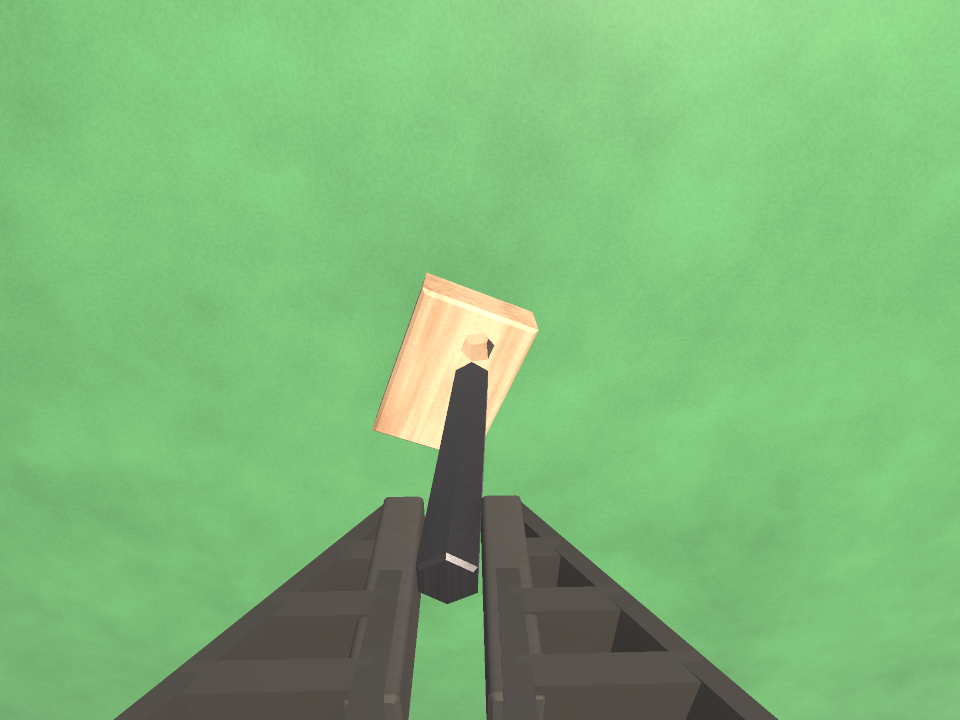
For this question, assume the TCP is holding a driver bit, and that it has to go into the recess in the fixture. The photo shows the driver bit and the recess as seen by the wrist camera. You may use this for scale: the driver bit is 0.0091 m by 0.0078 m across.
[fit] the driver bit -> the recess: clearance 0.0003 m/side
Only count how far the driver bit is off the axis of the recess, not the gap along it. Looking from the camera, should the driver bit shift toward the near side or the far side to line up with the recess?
Far side
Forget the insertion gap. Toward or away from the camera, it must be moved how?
Away from the camera
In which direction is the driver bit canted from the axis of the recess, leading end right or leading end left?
Right
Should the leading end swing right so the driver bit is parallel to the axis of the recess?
No
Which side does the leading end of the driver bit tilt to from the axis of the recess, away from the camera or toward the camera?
Away
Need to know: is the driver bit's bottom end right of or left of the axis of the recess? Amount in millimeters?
Left, 1.6 mm
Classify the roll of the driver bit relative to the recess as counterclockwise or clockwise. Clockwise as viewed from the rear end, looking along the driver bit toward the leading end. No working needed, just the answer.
Counterclockwise
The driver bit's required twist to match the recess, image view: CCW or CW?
CW
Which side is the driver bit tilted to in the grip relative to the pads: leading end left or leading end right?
Right
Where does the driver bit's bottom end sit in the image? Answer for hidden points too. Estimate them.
[472, 377]
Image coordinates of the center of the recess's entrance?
[477, 347]
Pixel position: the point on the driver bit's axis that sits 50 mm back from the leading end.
[453, 529]
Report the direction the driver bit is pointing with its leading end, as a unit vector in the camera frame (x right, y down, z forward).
[0.04, -0.40, 0.92]
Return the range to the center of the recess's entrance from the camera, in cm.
12.7 cm
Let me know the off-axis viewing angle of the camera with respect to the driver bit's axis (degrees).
26°
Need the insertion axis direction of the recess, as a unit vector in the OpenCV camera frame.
[-0.02, -0.47, 0.88]
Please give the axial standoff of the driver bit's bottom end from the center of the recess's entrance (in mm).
18.1 mm
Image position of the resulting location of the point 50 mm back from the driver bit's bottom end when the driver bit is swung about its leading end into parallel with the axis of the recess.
[473, 549]
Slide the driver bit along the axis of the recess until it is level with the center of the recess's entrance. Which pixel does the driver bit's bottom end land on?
[471, 345]
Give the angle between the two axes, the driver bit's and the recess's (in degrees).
6°
